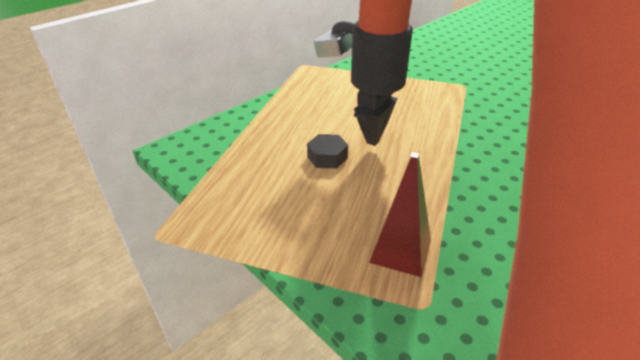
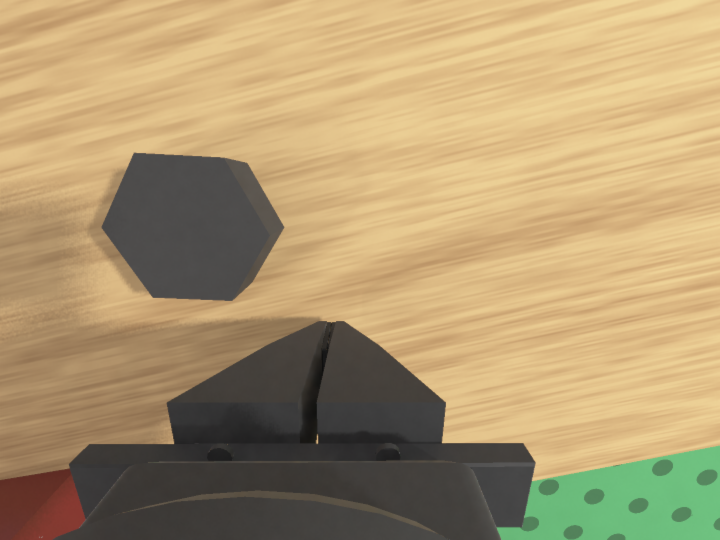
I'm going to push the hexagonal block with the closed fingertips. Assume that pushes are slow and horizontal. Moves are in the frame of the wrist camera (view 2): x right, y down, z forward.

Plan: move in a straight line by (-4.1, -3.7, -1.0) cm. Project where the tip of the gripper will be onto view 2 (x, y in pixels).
(229, 250)

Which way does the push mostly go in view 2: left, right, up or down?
left

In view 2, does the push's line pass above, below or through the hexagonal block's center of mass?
Through it

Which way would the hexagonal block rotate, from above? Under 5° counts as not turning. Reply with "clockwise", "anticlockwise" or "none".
none
